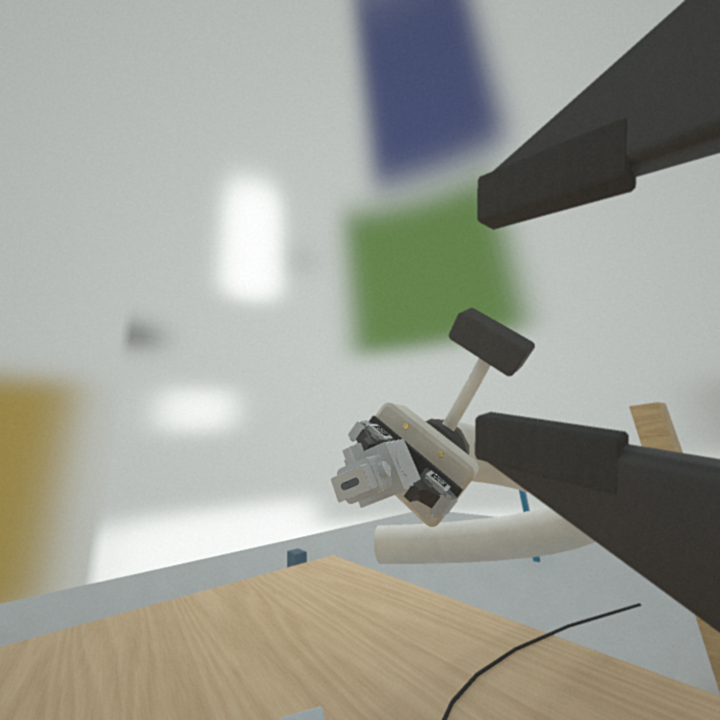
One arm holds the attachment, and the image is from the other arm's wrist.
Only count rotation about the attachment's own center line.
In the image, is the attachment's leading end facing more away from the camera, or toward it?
Toward
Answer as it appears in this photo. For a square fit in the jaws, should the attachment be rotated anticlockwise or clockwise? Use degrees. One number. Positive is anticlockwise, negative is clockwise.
28.6
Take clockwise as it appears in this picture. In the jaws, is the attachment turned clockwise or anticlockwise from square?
Clockwise
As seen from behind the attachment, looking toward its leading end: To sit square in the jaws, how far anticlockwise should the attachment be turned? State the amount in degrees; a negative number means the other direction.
-28.6
